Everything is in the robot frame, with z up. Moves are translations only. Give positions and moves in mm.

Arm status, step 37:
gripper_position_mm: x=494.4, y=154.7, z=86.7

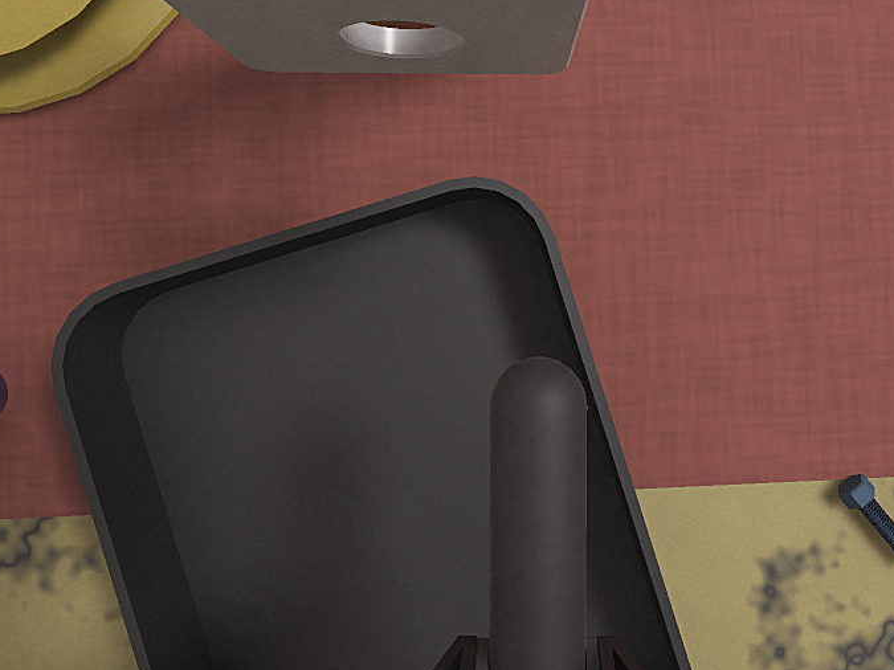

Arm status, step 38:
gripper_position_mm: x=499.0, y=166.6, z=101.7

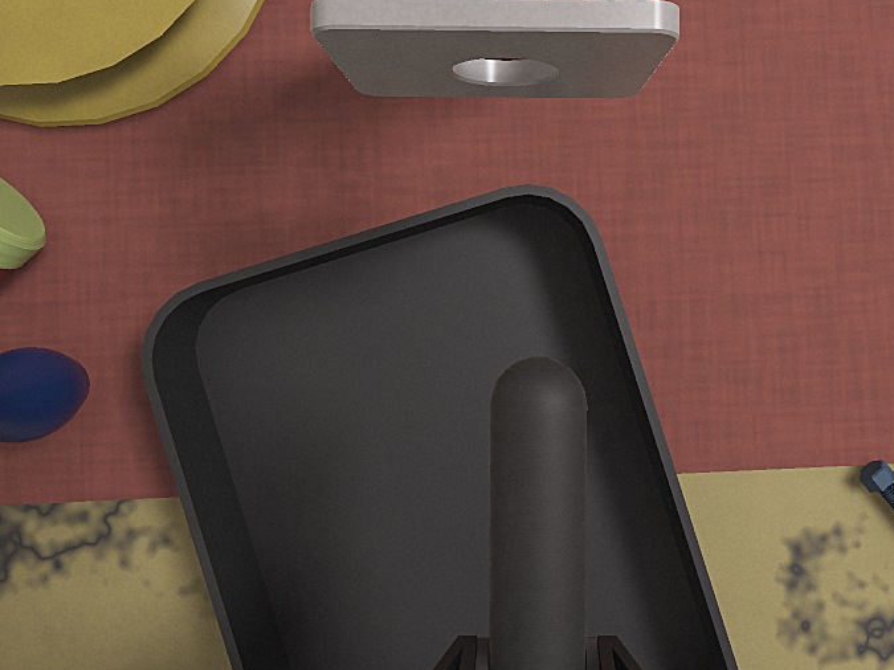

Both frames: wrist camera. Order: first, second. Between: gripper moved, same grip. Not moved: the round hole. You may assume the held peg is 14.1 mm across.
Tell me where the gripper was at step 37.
x=494.4, y=154.7, z=86.7
